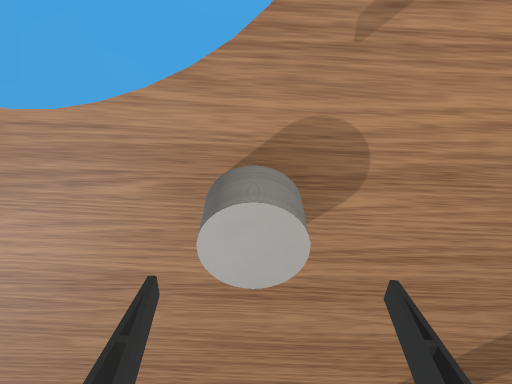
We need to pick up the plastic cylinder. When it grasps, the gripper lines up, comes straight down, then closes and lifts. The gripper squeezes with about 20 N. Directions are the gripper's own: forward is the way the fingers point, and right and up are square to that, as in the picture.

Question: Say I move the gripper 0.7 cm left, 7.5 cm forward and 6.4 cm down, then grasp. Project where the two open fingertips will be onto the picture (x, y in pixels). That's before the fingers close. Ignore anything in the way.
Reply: (185, 266) and (317, 269)

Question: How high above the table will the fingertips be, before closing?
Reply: 1.8 cm

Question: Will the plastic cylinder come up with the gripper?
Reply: No

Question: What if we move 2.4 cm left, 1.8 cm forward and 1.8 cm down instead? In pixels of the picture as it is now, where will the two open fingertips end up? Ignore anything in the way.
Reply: (118, 280) and (312, 284)
